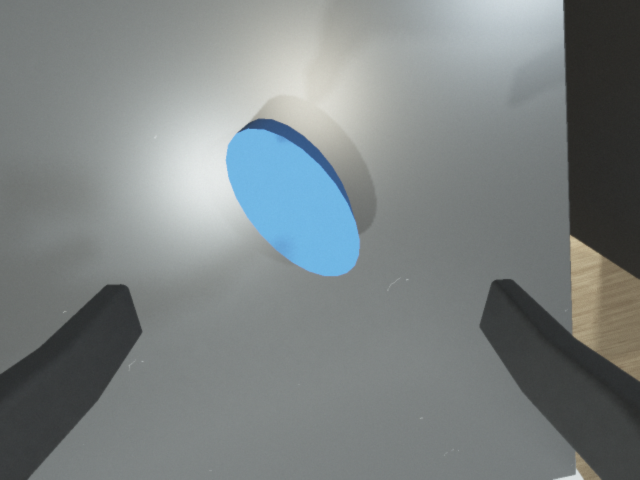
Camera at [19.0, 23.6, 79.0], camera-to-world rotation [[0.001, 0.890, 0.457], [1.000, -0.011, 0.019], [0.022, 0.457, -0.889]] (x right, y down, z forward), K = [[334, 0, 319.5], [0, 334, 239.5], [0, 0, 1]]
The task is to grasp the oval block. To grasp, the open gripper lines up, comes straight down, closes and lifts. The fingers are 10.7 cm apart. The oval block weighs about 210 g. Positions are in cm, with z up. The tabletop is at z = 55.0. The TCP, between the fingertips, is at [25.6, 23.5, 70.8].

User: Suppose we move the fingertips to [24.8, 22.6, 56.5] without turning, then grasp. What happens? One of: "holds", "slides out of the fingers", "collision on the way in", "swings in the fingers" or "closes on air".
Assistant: holds
